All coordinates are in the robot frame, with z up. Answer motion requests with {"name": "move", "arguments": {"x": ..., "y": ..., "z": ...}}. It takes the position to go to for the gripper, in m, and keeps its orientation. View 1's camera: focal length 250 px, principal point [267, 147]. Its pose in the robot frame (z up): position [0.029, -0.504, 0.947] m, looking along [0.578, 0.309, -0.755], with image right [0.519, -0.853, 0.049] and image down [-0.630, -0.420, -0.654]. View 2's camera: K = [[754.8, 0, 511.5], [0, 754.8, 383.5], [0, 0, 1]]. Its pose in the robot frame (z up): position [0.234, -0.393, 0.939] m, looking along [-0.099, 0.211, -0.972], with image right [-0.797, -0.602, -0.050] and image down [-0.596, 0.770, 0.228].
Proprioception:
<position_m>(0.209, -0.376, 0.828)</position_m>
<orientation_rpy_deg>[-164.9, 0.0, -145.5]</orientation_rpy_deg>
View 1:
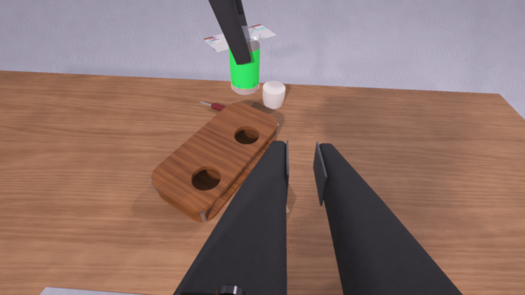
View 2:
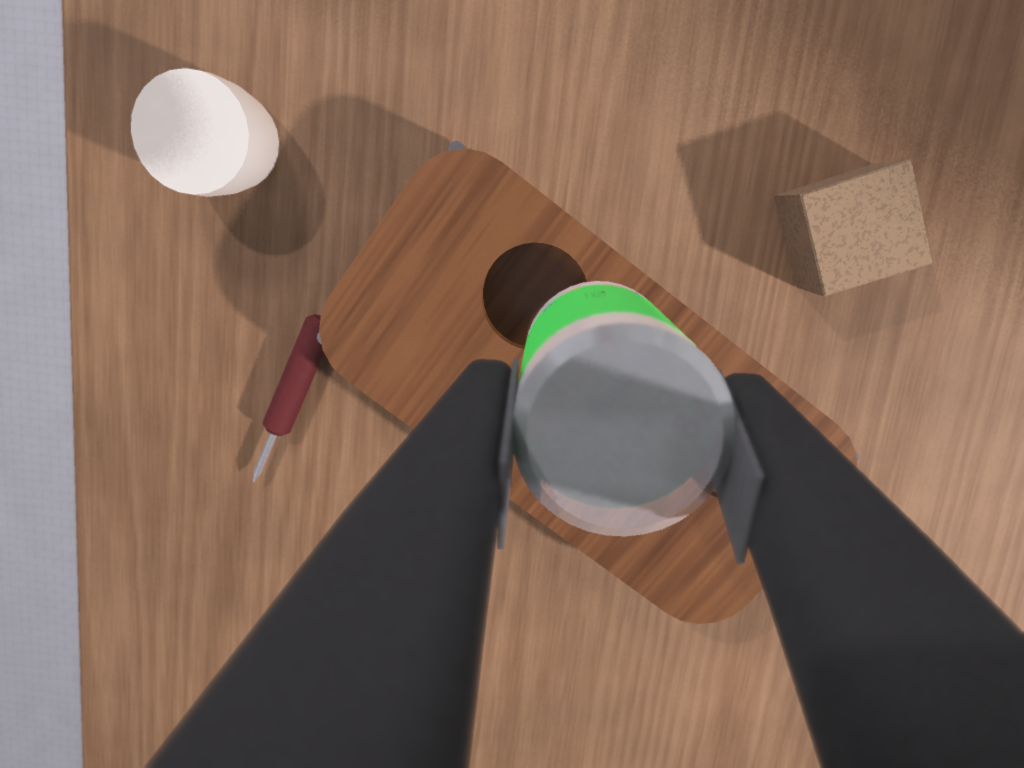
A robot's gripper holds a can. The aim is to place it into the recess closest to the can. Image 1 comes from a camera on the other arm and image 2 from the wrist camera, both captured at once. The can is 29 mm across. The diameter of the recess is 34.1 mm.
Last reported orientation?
[-164.9, 0.0, -145.5]
